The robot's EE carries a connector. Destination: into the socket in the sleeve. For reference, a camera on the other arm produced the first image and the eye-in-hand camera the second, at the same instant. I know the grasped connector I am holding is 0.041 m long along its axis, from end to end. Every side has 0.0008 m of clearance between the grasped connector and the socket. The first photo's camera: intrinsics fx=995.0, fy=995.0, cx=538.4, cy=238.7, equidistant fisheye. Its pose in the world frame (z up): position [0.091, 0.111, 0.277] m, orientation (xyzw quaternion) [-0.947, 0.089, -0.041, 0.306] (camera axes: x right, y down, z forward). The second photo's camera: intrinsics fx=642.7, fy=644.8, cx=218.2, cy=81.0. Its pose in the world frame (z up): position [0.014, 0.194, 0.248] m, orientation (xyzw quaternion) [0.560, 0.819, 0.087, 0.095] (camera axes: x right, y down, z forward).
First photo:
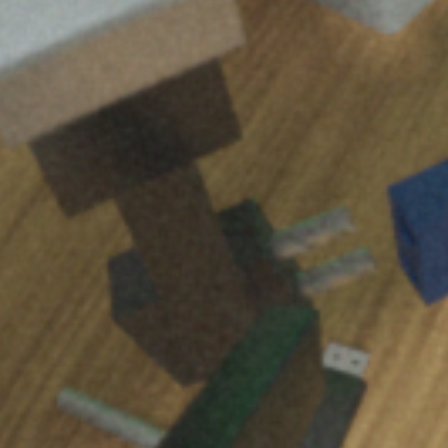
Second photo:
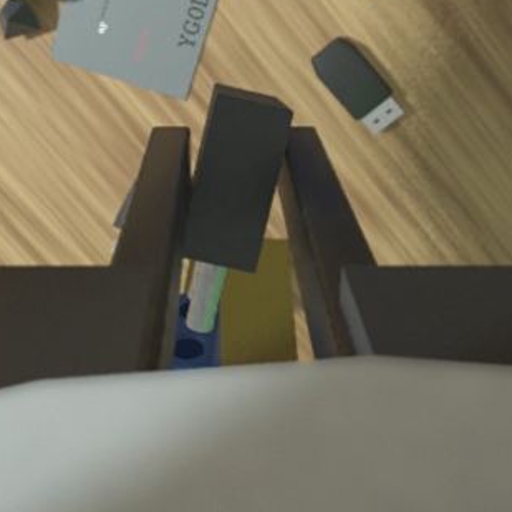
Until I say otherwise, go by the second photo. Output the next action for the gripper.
Tilt the connector's rear end 14° left and 10° to the near side, pivoting on its tip. Twist it 3° clockwise, as seen from its rear end. Shift the connector 0.2 cm left and 0.5 cm to the far side. Then slide it straight in.
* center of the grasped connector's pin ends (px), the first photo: [361, 238]
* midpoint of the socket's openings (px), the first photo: [406, 249]
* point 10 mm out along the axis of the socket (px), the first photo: [354, 274]
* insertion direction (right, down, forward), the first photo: [0.85, -0.42, 0.33]
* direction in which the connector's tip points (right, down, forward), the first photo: [0.93, -0.37, 0.05]
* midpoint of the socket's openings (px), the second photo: [190, 325]
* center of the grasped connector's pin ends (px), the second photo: [199, 311]
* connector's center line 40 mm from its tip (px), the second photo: [248, 101]
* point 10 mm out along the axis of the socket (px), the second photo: [189, 279]
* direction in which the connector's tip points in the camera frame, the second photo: [-0.23, 0.97, 0.06]
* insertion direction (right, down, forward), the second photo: [0.00, 0.97, 0.25]
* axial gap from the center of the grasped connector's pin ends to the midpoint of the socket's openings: 0.7 cm
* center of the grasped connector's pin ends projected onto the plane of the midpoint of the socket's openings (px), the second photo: [199, 343]
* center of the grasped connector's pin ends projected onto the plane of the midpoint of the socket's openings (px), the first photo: [397, 221]
